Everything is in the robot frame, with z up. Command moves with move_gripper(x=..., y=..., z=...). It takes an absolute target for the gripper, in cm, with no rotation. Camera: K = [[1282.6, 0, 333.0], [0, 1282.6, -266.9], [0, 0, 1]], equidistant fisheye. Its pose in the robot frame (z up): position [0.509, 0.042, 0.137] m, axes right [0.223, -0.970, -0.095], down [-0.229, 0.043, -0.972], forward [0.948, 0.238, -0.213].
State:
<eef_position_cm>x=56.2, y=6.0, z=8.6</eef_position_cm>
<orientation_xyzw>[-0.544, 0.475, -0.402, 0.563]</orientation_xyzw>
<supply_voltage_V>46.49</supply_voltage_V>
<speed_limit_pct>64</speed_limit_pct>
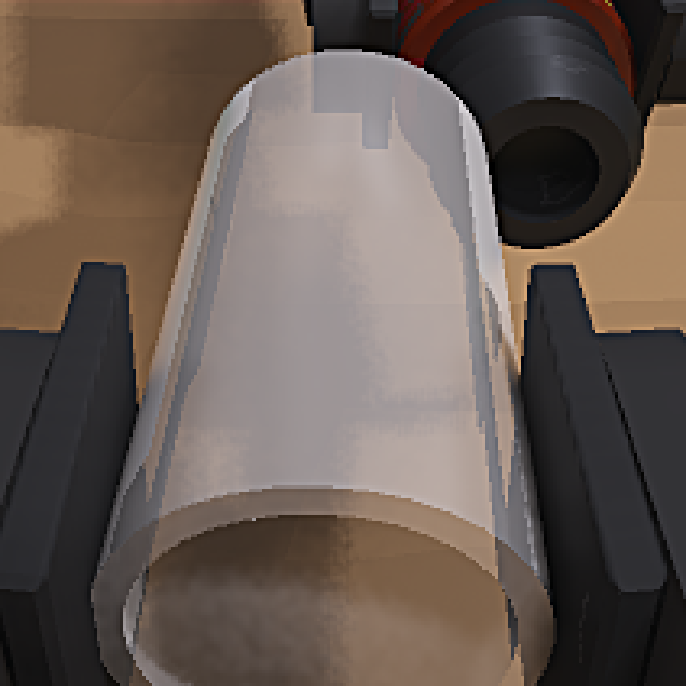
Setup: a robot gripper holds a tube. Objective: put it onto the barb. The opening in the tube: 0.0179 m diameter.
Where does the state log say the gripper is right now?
x=56.2, y=6.0, z=8.6

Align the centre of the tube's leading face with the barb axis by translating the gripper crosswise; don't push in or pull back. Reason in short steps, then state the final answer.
Now at x=56.2, y=6.0, z=8.6
Move by x=0.3, y=-1.5, z=-0.2
x: 56.2 + 0.3 = 56.5
y: 6.0 - 1.5 = 4.5
z: 8.6 - 0.2 = 8.4
Answer: move_gripper(x=56.5, y=4.5, z=8.4)
